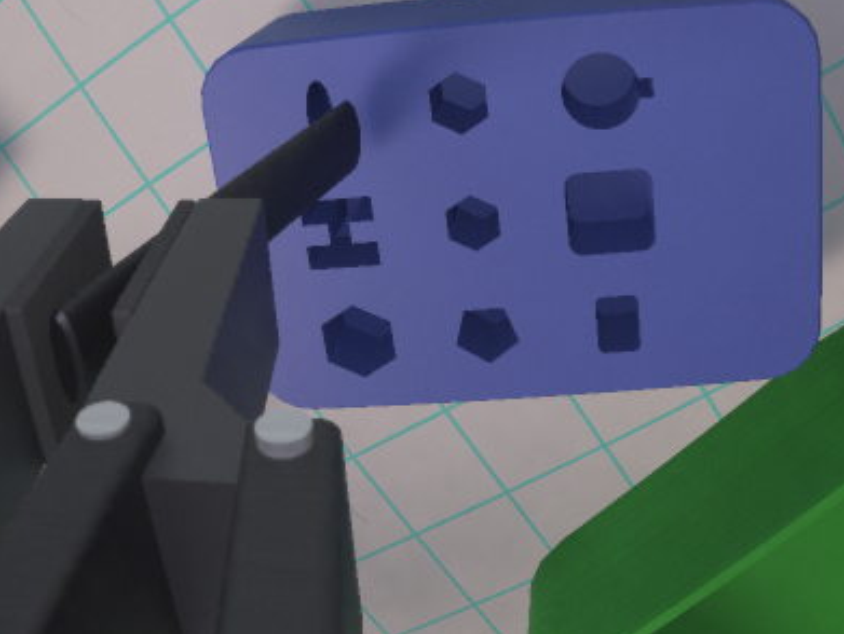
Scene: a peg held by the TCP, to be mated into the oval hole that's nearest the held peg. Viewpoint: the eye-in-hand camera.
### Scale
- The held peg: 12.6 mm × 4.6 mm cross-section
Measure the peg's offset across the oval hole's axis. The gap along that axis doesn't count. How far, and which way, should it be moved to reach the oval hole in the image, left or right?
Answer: 6 mm left
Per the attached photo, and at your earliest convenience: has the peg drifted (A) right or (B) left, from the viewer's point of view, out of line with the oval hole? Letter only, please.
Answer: A
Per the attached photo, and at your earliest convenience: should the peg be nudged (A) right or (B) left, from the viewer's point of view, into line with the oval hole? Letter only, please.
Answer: B
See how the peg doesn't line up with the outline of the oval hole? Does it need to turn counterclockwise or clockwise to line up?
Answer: counterclockwise
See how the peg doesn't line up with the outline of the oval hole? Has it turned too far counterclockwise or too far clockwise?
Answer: clockwise
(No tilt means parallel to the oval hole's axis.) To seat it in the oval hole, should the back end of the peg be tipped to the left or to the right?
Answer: right
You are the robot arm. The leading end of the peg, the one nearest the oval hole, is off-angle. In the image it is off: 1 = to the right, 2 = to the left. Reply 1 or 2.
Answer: 1
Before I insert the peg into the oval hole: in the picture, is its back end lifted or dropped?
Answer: Dropped
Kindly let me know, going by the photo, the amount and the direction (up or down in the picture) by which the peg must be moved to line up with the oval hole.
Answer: Up, 2 mm
